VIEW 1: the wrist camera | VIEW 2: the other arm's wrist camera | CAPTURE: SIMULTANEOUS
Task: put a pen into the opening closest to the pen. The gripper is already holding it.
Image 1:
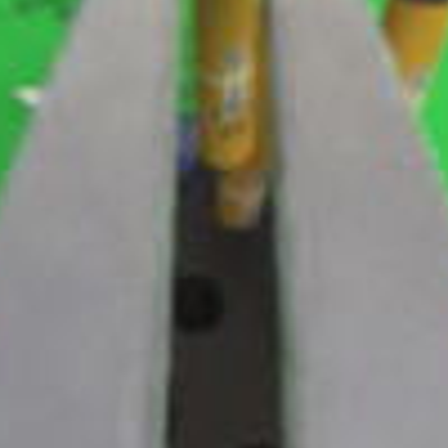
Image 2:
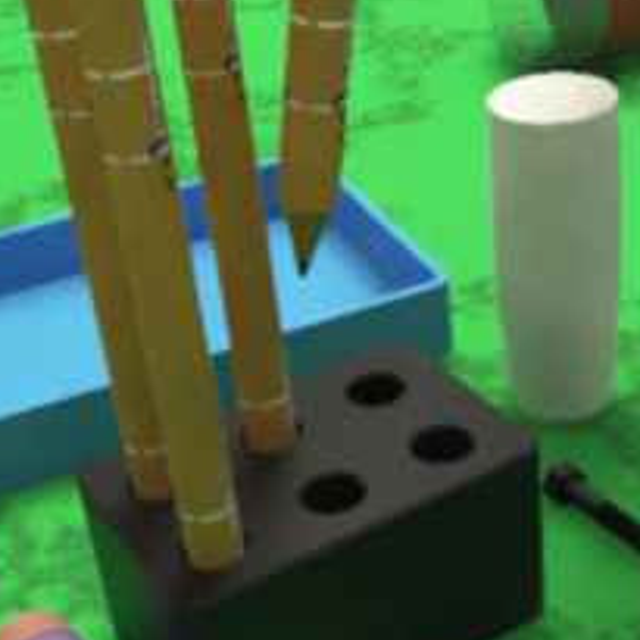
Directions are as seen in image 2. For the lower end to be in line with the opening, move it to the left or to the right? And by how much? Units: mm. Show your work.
Lower end at [302, 276], opening at [332, 492]
Gap along the axis ≈ 40.7 mm
Pushed straight in, it lands at [331, 491]
Its miss has a component of 0.5 px to the left
Scale that way ≈ 6.06 px/mm
Offset = 0.5 / 6.06 = 0.1 mm
Answer: 0.1 mm right
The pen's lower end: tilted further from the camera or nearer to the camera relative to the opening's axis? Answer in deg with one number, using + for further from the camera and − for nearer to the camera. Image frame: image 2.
-1
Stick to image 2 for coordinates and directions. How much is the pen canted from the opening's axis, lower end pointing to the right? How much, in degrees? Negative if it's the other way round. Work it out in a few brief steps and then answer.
Lower end at [302, 276]
30 mm back along its center line: [316, 85]
If it were straight, that would be at [276, 88]
The difference has a component of 40.1 px to the right
At about 7.16 px/mm, that's 40.1 / 7.16 = 5.6 mm
Its upper end leans asin(5.6 / 30) = 11° that way, so its lower end points to the left
Answer: -11
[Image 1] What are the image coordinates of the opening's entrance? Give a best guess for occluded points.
[194, 300]
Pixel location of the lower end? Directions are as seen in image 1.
[224, 173]
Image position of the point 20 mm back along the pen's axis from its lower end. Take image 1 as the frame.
[224, 116]
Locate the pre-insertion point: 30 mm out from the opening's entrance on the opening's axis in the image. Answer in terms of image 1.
[214, 209]
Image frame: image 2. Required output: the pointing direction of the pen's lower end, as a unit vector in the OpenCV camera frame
[-0.07, 0.87, 0.48]
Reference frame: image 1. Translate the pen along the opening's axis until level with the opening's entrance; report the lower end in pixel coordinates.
[195, 301]
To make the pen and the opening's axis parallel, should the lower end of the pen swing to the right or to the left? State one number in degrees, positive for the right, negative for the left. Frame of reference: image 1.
-6
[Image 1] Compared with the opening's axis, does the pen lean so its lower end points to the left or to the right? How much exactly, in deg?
6° right
